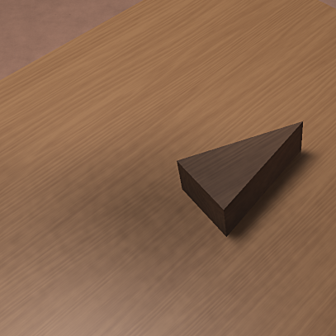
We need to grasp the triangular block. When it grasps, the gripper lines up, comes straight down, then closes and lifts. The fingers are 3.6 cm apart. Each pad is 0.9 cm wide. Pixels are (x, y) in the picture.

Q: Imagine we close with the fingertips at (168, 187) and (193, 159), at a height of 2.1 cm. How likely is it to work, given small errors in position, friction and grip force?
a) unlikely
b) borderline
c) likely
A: b
